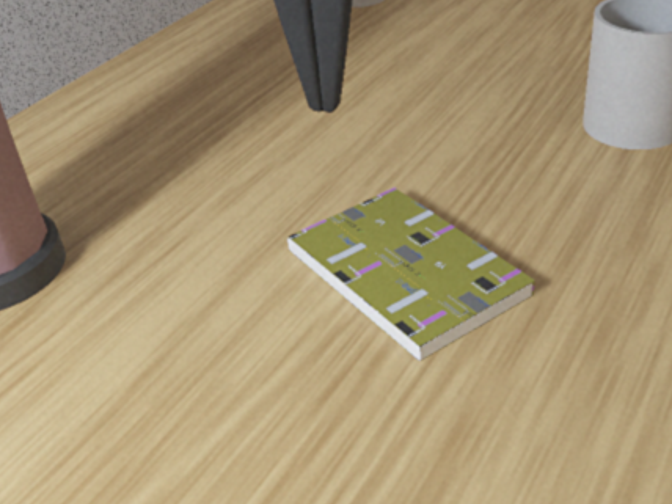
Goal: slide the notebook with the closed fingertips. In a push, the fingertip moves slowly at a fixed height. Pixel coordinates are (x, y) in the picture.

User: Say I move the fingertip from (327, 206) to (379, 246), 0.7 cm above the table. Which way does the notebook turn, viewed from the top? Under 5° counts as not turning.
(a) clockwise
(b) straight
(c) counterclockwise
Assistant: b
